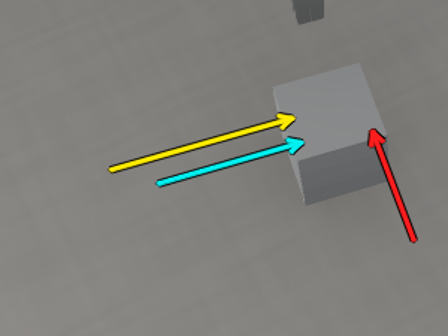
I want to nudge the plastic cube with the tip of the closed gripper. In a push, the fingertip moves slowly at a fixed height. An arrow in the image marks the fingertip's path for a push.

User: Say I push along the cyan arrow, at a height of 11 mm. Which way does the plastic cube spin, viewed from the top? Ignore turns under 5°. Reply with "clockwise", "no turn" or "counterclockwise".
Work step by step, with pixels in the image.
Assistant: The push goes from (159, 183) to (301, 142).
In the image, it goes mostly right.
The center of mass is at (332, 134).
The push's line passes through the center of mass.
Pushing right, through the center of mass, slides it with almost no turn.
Answer: no turn
